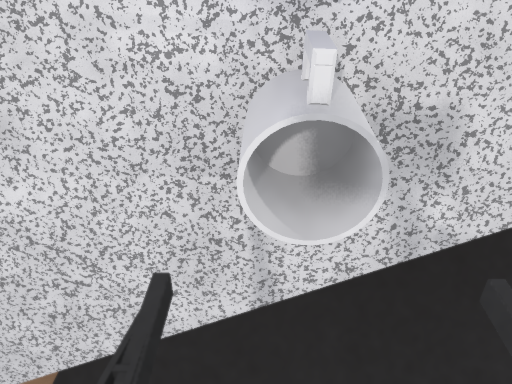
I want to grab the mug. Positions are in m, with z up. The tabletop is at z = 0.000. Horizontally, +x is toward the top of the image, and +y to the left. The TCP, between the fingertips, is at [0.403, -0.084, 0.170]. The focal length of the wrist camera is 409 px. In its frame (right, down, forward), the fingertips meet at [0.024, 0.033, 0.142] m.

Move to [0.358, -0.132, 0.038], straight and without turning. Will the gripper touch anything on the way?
Yes.
